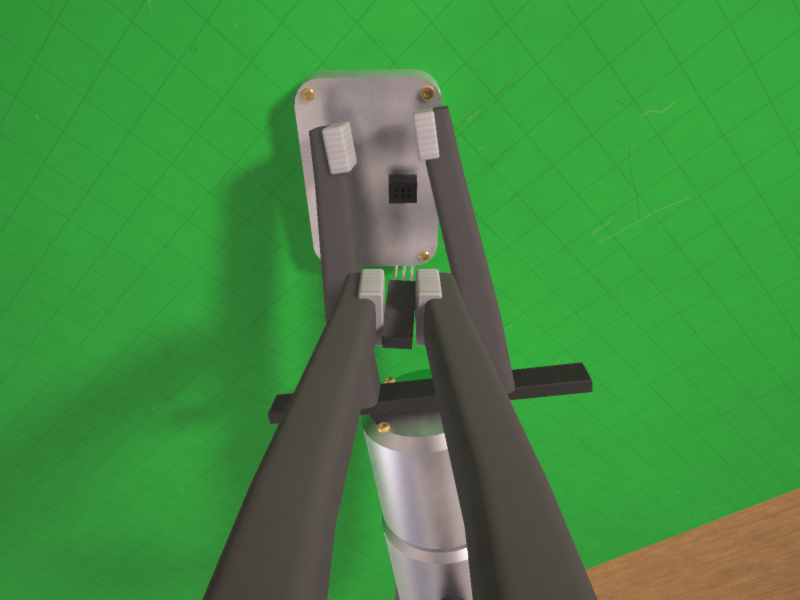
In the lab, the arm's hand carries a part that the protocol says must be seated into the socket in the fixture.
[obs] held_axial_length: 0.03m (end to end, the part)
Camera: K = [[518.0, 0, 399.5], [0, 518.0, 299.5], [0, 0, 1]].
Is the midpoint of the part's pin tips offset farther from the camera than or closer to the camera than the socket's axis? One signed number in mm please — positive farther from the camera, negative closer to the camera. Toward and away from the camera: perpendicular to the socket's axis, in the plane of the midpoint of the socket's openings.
+5
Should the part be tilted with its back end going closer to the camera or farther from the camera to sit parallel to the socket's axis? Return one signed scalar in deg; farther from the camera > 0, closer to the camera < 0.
-10
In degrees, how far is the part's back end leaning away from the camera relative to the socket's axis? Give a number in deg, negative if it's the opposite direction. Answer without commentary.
+10
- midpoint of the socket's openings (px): (402, 193)
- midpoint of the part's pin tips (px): (404, 269)
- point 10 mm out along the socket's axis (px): (403, 205)
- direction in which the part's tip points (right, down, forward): [0.07, -0.75, 0.66]
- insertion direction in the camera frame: [0.00, -0.61, 0.79]
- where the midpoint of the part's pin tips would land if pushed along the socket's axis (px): (403, 203)
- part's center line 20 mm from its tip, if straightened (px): (404, 307)
